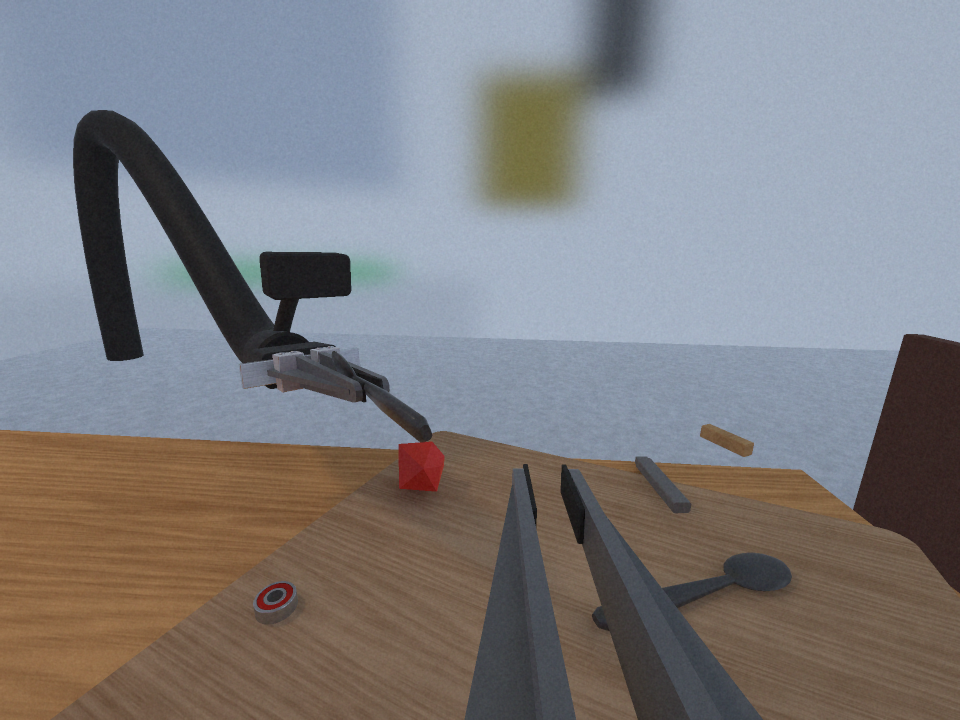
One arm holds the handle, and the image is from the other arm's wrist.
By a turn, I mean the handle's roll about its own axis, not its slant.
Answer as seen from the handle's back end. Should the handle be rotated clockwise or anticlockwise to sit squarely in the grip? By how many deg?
Anticlockwise, 20°

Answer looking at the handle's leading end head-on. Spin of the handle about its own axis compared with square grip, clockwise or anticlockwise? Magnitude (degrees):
Anticlockwise, 20°
